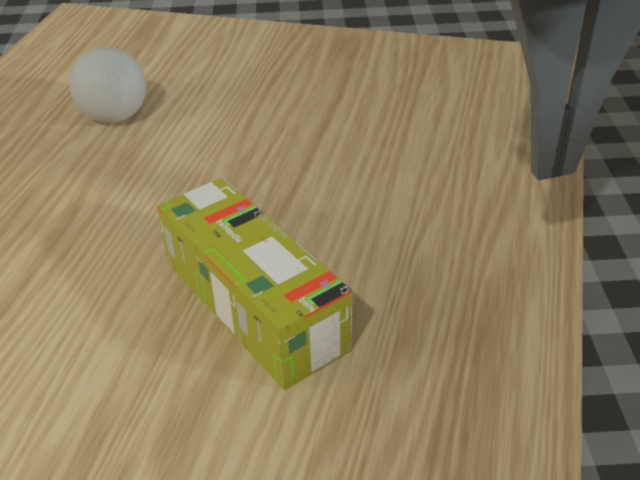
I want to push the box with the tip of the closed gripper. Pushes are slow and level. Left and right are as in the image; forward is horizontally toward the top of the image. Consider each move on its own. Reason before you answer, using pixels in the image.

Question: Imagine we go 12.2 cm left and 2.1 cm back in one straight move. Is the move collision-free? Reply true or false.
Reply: Path of the gripper's tip: [552, 174] to [252, 212]
Height above the table: 5.6 cm to 5.6 cm
Nothing is in the way.
Answer: true

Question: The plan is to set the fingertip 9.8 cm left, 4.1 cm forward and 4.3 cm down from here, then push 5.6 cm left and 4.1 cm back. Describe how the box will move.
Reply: Center of mass: [251, 276]
Path: [317, 201] to [193, 260]
Looking along the push, its line passes 2.9 cm right of the center of mass.
Pushing on the right turns it counterclockwise.
Answer: It slides, and turns counterclockwise by about 40° (seen from above).

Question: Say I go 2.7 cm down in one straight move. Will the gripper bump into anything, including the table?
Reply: Path of the gripper's tip: [552, 174] to [543, 224]
Height above the table: 5.6 cm to 2.9 cm
Nothing is in the way.
Answer: No.

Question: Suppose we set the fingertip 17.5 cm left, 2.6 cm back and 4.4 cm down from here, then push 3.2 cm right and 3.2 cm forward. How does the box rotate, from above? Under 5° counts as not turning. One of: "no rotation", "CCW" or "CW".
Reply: Center of mass: [251, 276]
Path: [135, 303] to [217, 251]
Looking along the push, its line passes 2.8 cm left of the center of mass.
Pushing on the left turns it clockwise.
Answer: CW
